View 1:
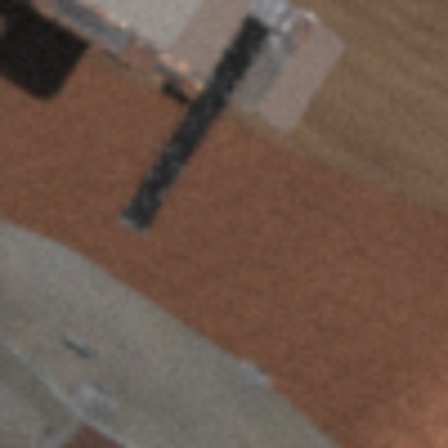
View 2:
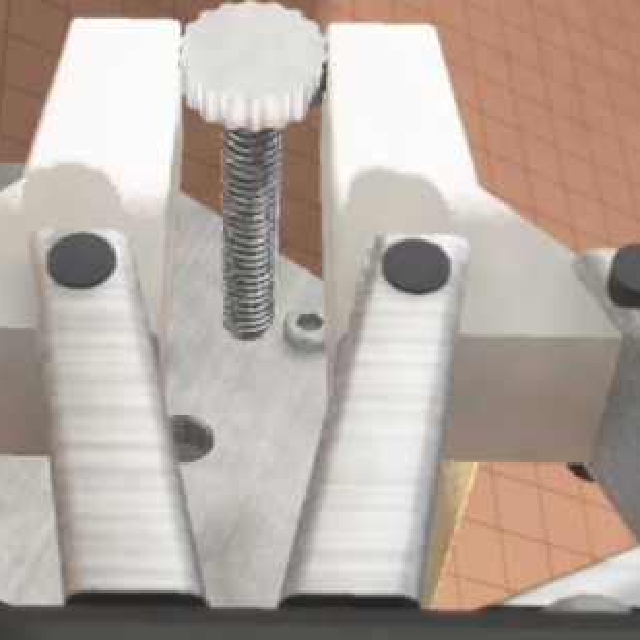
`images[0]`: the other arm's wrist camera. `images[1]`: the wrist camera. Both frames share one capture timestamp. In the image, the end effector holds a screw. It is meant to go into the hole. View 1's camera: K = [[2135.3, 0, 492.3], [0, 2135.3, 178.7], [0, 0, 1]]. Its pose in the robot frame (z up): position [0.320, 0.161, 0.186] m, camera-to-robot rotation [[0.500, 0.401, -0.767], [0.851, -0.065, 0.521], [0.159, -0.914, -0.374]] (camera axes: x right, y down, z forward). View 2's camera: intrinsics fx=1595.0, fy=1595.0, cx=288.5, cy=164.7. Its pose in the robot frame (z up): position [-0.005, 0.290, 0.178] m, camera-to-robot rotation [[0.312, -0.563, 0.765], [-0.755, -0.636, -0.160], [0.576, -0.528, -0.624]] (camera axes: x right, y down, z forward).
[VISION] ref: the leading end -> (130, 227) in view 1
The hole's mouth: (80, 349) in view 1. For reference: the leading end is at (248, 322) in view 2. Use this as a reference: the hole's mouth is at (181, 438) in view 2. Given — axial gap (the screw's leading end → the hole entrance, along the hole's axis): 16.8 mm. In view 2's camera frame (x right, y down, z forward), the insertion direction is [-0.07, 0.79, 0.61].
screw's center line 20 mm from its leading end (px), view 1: (218, 90)
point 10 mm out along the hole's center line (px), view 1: (127, 285)
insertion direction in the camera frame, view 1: [-0.59, 0.80, 0.03]
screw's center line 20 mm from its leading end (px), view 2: (251, 170)
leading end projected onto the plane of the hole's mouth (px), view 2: (238, 445)
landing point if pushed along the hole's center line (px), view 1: (50, 336)
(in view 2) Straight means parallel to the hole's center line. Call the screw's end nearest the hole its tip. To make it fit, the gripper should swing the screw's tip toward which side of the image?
Left
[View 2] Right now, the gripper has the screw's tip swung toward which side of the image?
Right
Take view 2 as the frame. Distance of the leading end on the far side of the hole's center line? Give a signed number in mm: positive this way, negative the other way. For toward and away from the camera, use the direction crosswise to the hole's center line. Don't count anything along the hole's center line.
-0.5
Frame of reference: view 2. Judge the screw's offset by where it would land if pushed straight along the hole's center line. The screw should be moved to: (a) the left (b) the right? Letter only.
a
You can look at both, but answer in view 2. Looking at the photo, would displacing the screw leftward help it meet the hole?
Yes
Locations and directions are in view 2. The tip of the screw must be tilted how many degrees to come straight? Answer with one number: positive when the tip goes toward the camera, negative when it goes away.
+6.8°
